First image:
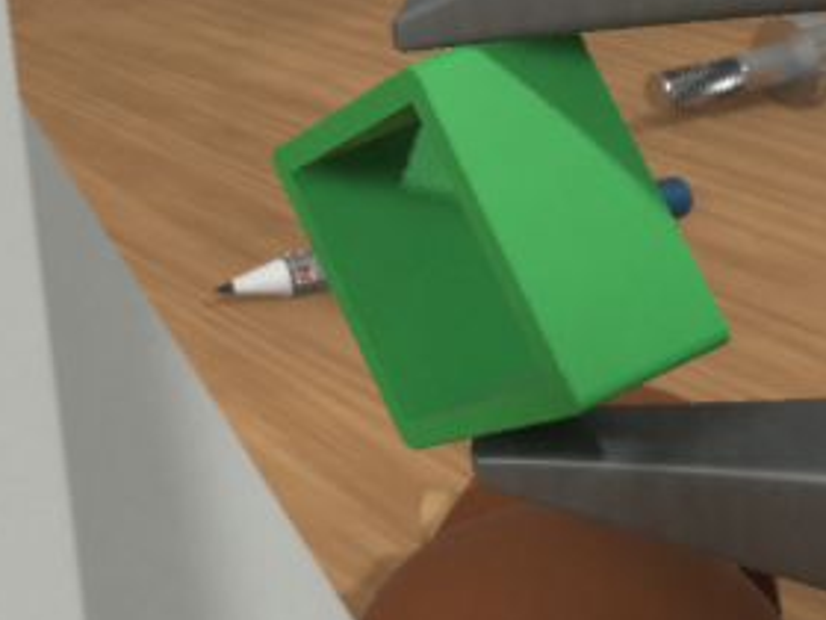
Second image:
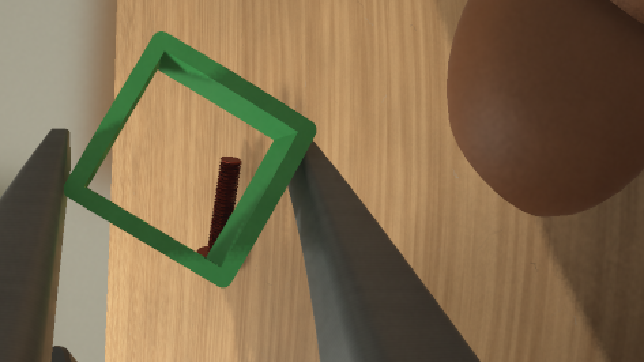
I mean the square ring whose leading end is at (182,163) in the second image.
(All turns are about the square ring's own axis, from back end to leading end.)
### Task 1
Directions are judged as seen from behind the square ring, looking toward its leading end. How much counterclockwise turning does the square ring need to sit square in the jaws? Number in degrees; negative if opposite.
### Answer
29
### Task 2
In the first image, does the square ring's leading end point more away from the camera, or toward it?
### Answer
Toward
